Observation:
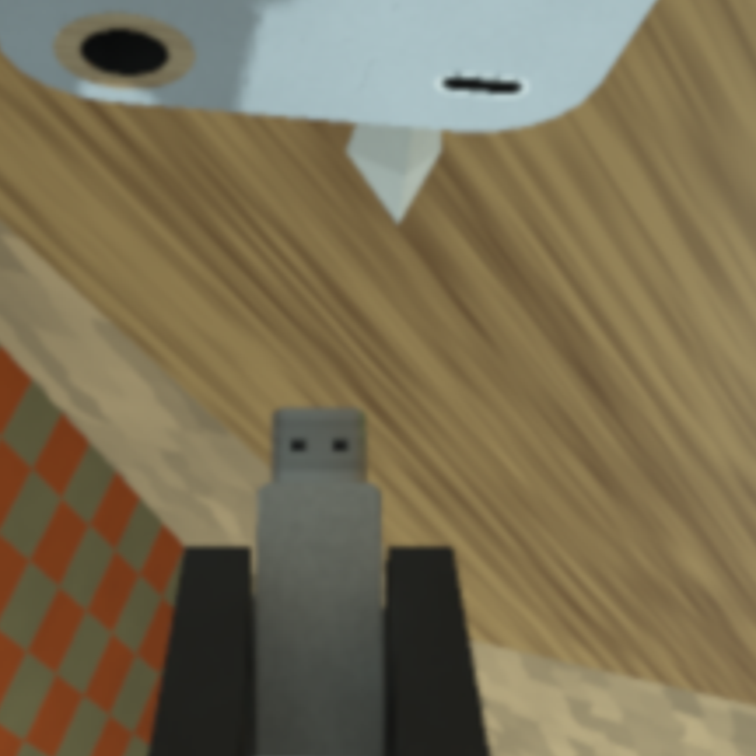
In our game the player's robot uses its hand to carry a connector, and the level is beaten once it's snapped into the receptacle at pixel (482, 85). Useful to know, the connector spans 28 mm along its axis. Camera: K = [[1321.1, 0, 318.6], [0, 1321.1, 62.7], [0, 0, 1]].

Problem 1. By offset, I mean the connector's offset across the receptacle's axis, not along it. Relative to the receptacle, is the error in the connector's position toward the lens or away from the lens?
Toward the lens
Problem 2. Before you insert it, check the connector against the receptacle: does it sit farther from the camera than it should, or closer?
Closer
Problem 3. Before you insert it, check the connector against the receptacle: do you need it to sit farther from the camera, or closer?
Farther
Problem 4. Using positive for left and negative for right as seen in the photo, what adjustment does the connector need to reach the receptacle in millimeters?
-17 mm
